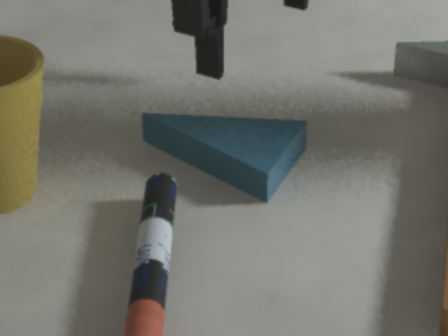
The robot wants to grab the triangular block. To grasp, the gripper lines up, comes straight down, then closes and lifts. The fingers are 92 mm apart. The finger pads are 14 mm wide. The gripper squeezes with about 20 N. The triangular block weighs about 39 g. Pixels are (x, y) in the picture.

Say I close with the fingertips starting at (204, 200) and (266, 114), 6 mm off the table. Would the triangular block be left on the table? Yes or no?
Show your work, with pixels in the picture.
Way in: clear.
The fingers overlap it by 12 mm from their tips.
Width at the pads: 42 mm
Once gripped, the pads press on it about 20° from head-on.
Weight: about 39 g
Center of mass: (237, 149), 0 mm horizontally from the middle of where it's gripped
The pads can hold that.
Answer: No
